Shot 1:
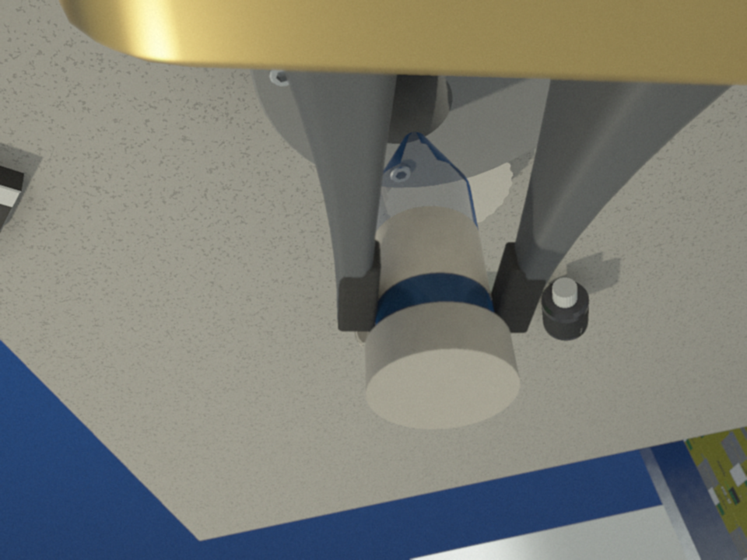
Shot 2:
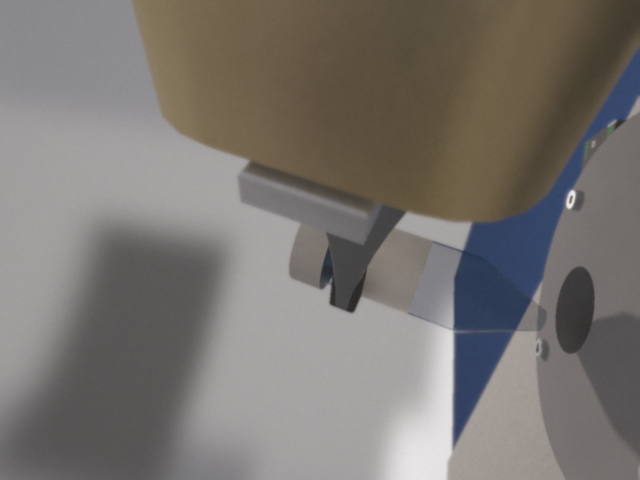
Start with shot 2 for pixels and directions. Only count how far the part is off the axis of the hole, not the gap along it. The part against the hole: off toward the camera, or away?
away

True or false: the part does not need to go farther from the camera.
True

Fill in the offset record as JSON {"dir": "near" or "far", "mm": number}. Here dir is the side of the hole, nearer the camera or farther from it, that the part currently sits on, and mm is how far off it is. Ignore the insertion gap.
{"dir": "far", "mm": 4}

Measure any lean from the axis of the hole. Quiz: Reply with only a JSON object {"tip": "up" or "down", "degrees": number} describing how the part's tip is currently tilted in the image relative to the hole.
{"tip": "down", "degrees": 10}

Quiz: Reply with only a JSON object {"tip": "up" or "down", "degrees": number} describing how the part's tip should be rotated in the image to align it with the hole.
{"tip": "up", "degrees": 10}

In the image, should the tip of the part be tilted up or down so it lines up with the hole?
up

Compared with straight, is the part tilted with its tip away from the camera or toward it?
It's tilted with its tip toward the camera.

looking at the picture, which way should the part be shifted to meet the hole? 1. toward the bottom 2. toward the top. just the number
2

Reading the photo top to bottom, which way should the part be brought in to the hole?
Toward the top

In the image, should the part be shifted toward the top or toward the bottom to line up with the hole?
Toward the top
